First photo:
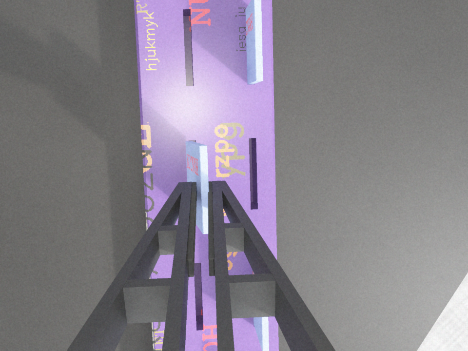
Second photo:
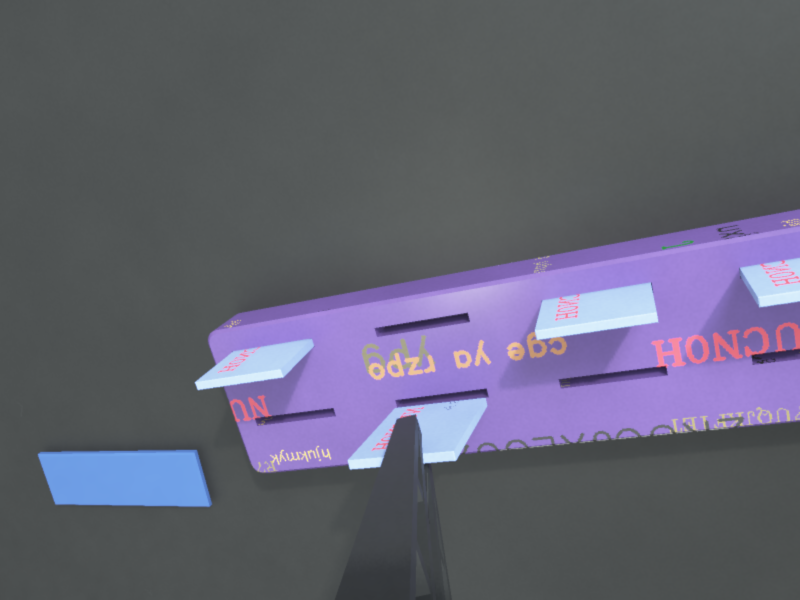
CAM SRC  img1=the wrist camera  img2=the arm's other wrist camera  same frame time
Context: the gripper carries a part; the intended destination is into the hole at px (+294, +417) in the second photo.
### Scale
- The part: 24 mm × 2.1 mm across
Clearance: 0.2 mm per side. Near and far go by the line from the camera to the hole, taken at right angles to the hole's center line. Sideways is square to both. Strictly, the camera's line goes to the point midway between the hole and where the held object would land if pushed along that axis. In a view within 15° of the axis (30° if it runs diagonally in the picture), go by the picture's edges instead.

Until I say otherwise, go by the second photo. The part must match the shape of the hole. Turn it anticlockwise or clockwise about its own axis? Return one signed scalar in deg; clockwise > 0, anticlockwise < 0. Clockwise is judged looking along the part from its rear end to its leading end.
0
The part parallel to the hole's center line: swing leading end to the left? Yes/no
yes
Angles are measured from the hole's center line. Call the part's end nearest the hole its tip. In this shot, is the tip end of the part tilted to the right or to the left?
It's tilted to the right.
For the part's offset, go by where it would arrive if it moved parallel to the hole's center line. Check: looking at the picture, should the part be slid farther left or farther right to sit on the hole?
Farther left
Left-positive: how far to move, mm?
30 mm
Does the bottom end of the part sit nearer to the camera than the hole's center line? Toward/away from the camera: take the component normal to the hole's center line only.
yes
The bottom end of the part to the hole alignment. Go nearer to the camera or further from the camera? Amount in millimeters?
29 mm further
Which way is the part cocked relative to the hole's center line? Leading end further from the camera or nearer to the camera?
further
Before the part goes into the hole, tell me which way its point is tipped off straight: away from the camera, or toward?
Away
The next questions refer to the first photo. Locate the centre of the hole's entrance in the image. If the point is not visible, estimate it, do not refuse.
(188, 47)
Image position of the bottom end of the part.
(190, 177)
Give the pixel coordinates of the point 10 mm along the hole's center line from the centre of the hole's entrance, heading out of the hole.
(188, 44)
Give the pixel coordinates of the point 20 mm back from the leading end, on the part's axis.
(198, 184)
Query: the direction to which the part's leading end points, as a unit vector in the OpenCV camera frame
[-0.21, -0.10, 0.97]
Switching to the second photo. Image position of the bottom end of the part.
(440, 406)
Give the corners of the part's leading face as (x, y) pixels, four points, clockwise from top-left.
(395, 407), (485, 397), (487, 405), (397, 415)
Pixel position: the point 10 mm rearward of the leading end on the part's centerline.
(429, 421)
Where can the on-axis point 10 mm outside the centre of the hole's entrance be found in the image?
(279, 435)
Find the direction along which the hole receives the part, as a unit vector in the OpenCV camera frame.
[0.26, -0.32, 0.91]
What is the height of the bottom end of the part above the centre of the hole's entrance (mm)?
2
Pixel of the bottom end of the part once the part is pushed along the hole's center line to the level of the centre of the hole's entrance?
(442, 402)
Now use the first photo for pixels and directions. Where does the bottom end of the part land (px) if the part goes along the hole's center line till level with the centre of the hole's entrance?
(190, 176)
